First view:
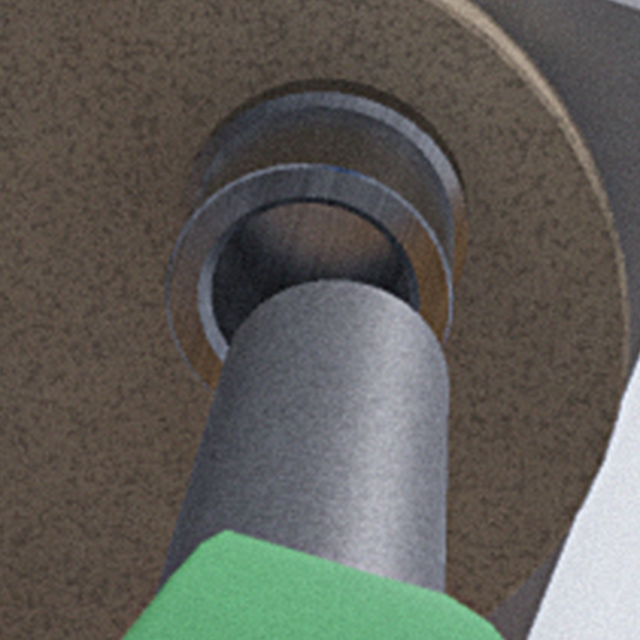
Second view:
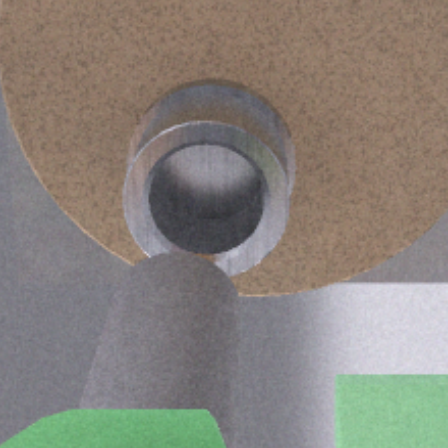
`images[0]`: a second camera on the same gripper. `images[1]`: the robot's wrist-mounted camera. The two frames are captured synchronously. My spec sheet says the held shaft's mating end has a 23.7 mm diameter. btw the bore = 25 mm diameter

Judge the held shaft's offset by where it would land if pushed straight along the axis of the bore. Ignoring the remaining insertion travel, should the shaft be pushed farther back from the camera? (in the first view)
Yes.
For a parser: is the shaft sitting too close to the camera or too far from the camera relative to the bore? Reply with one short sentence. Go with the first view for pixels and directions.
It is too close to the camera.
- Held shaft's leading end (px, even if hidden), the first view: [336, 377]
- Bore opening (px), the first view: [308, 301]
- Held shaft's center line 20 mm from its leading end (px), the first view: [323, 465]
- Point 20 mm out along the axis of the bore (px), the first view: [295, 367]
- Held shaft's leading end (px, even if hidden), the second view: [177, 307]
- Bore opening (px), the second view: [206, 202]
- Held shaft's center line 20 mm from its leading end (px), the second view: [168, 358]
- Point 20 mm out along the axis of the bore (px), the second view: [201, 236]
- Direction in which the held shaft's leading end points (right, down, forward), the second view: [0.00, -0.32, 0.95]
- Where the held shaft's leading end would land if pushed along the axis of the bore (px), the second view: [189, 237]
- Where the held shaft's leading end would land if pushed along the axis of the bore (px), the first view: [355, 254]
